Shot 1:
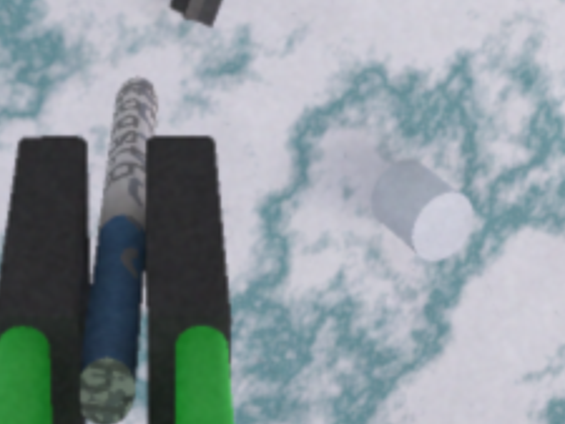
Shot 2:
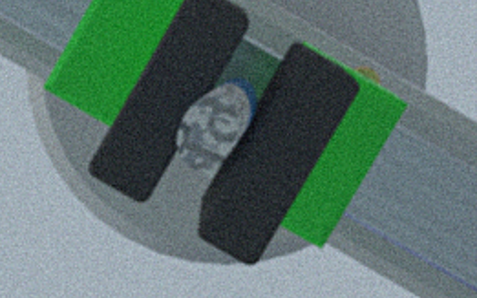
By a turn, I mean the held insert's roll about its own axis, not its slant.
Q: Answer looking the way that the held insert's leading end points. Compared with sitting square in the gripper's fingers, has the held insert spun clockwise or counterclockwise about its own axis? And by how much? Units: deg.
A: clockwise, 7°
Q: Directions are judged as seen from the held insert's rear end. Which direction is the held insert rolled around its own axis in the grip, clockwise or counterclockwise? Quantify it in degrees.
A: clockwise, 7°
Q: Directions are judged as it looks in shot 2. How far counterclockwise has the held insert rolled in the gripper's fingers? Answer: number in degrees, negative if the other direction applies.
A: +7
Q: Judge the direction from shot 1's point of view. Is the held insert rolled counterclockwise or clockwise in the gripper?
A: clockwise
